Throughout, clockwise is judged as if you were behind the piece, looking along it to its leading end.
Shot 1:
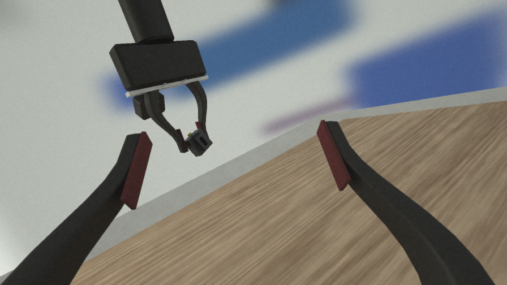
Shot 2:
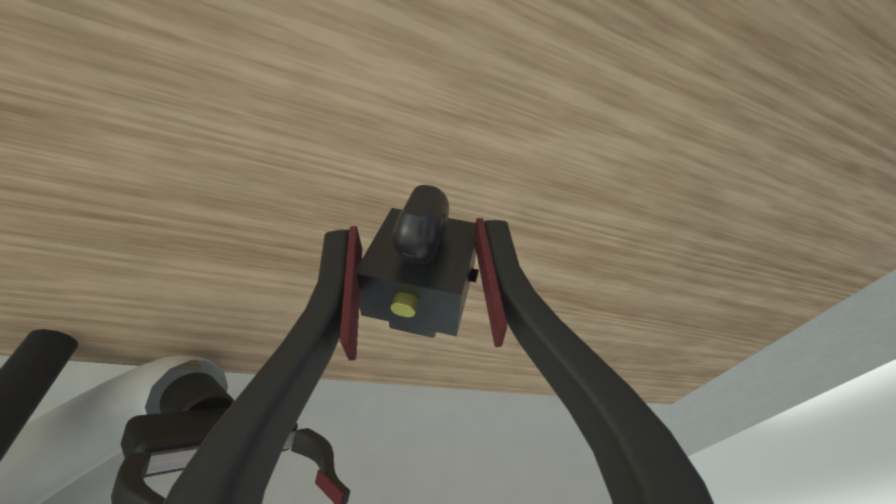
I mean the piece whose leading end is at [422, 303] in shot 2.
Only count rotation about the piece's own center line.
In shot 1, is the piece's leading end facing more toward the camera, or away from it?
Toward

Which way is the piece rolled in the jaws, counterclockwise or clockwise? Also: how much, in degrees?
Clockwise, 19 degrees
